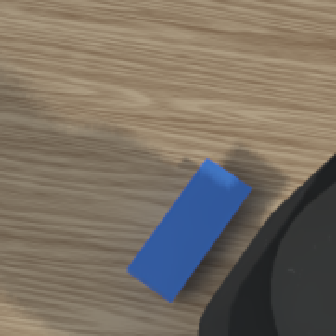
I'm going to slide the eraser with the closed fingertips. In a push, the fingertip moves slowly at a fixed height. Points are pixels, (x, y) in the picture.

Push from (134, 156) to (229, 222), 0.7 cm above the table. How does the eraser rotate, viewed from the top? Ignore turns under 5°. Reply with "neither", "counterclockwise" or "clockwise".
clockwise
